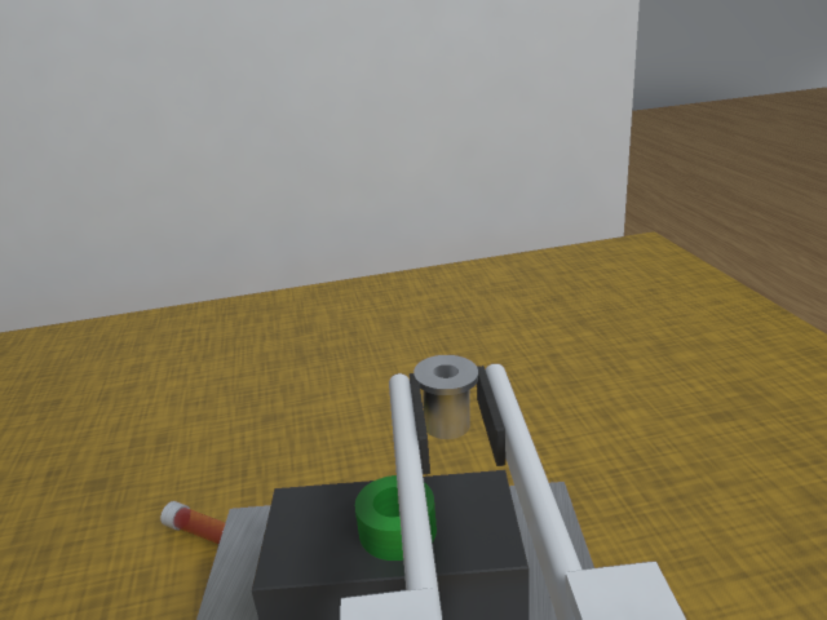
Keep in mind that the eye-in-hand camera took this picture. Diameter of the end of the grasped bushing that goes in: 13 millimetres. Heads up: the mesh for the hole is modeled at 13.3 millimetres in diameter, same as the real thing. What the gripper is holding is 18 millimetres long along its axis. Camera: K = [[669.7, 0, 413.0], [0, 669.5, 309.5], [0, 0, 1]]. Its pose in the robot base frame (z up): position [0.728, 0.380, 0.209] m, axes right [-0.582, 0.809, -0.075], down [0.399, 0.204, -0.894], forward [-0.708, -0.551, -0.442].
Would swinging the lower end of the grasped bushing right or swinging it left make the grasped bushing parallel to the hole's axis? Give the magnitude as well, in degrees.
2.2 degrees right
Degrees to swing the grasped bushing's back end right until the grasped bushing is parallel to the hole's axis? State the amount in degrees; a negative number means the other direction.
-2.2
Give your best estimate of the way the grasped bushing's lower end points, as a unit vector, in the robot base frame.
[0.02, -0.04, -1.00]
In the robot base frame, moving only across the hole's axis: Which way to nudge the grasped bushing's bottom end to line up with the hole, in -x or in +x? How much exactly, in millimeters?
9.4 mm +x
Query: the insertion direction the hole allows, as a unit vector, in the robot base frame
[0.00, 0.00, -1.00]
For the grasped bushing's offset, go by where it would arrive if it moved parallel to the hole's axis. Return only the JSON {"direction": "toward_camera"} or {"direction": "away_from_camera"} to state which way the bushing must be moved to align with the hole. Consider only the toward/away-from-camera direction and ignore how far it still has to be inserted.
{"direction": "away_from_camera"}
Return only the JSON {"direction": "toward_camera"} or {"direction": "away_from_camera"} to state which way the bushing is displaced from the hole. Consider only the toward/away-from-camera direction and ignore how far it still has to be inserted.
{"direction": "toward_camera"}
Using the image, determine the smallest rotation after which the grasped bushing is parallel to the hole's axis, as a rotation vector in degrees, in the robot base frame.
[2, 1, 0]
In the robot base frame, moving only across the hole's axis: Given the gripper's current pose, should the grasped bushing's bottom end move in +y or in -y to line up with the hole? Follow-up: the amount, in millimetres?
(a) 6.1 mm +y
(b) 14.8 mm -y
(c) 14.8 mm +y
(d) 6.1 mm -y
b
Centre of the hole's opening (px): (394,501)
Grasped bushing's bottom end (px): (446,425)
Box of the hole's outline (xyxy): [373, 486, 416, 517]
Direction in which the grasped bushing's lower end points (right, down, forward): [0.04, 0.89, 0.45]
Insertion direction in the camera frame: [0.08, 0.89, 0.44]
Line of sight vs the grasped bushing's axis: 53.5 degrees
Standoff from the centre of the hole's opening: 27.9 mm
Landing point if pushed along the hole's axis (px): (451,500)
